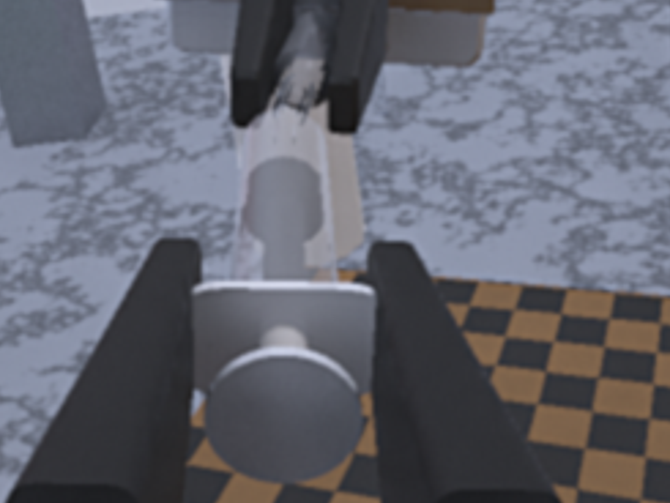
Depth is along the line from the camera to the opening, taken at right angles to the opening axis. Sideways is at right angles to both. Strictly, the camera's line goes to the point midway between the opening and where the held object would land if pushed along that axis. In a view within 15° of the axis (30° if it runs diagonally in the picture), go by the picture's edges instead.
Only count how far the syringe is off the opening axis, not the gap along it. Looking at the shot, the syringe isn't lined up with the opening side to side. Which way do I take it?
Right

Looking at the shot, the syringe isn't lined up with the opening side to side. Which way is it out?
Left

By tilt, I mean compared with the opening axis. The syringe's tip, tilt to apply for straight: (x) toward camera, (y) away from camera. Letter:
y

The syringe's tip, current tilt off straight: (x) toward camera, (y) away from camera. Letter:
x

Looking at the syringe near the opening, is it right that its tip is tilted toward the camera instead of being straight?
Yes

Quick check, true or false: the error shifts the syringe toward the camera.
True

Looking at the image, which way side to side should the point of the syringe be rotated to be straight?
Right
